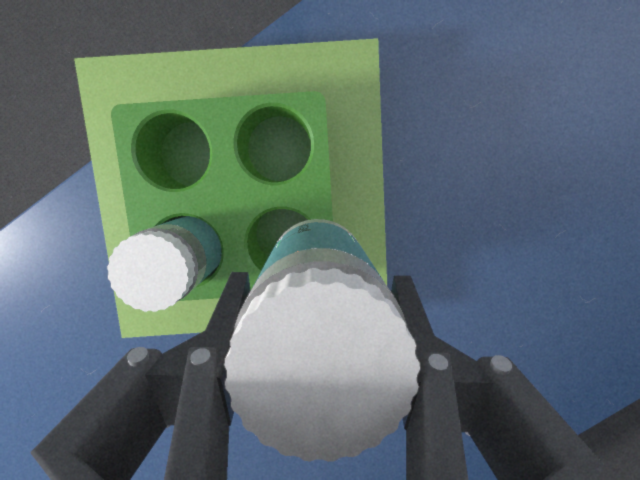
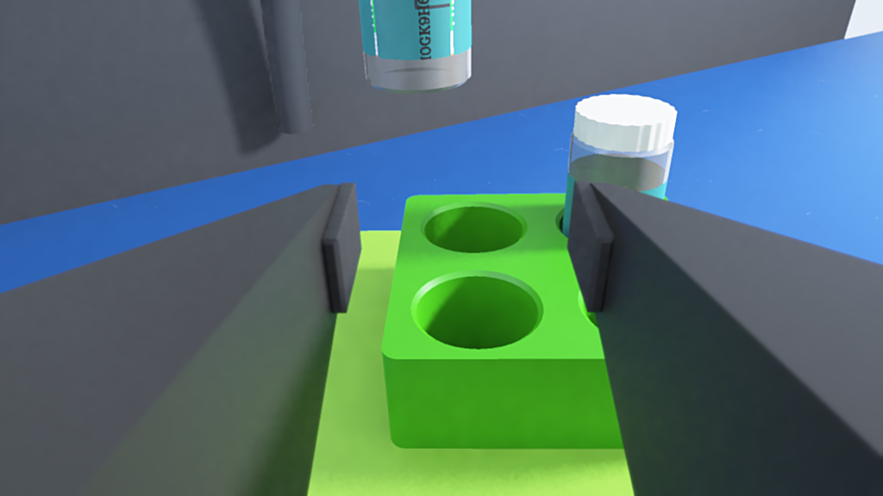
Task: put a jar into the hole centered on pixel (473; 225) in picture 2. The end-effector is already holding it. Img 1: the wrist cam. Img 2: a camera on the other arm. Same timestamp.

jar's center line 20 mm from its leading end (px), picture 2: x=416, y=32
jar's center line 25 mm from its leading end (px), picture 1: x=318, y=277
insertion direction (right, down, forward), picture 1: [-0.02, -0.17, 0.98]
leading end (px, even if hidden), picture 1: x=317, y=264
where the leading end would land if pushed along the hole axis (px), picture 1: x=316, y=238
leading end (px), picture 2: x=418, y=79

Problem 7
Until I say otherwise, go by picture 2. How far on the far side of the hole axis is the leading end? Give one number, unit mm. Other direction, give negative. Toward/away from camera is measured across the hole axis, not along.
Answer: -2.1
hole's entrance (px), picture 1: x=282, y=244
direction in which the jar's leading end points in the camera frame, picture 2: [0.03, 0.86, 0.52]
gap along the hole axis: 75.7 mm
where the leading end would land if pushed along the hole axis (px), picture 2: x=425, y=228
